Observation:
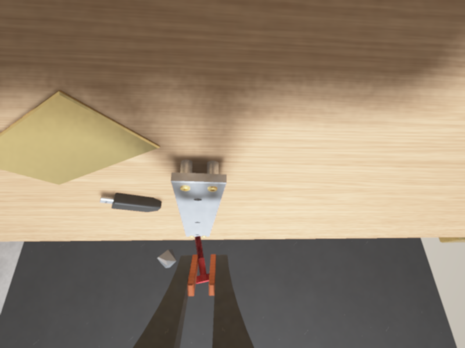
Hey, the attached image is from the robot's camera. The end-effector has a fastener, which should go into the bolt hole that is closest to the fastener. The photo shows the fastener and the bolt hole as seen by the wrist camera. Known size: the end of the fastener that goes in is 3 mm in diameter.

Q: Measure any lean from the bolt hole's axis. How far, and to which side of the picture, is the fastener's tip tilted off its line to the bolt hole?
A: 11° to the left

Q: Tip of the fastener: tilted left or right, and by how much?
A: Left by 11°
